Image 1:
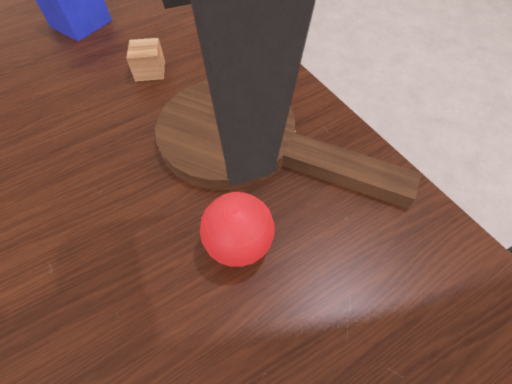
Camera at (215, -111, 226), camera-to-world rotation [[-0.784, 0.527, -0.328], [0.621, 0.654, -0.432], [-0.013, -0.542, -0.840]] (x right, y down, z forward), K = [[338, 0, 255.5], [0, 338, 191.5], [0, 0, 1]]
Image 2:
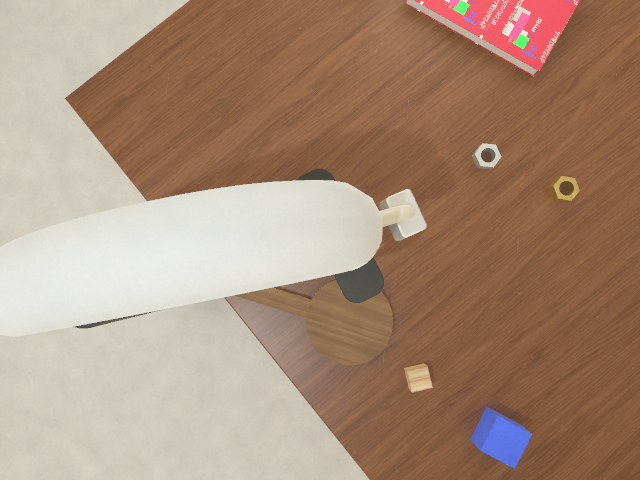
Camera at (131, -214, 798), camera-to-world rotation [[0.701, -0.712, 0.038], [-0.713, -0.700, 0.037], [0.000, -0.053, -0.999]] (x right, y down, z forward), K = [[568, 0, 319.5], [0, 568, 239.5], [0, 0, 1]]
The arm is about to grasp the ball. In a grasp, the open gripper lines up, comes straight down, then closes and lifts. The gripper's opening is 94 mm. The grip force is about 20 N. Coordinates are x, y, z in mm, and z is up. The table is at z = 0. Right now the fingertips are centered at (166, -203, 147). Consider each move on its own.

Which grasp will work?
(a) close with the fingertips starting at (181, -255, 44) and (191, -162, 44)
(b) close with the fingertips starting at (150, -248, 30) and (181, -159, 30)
(b)

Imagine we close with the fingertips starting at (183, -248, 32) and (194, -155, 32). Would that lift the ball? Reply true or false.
false

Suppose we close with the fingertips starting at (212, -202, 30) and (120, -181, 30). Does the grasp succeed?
Yes

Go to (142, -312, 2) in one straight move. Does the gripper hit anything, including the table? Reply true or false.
true

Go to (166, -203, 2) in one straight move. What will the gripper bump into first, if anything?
The paddle

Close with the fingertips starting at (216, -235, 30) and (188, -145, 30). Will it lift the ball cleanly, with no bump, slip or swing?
No.

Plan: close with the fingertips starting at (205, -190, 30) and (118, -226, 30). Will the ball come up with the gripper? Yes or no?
Yes

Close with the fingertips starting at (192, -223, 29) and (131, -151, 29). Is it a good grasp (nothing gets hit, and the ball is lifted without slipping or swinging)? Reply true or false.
true

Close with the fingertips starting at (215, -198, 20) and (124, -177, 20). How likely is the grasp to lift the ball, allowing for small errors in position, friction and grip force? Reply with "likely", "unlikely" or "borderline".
borderline

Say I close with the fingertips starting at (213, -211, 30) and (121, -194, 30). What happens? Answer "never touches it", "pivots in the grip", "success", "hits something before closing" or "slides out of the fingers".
success

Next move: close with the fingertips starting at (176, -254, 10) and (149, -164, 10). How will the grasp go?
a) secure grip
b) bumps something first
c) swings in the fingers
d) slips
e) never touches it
a

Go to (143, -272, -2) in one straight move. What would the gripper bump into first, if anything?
The ball
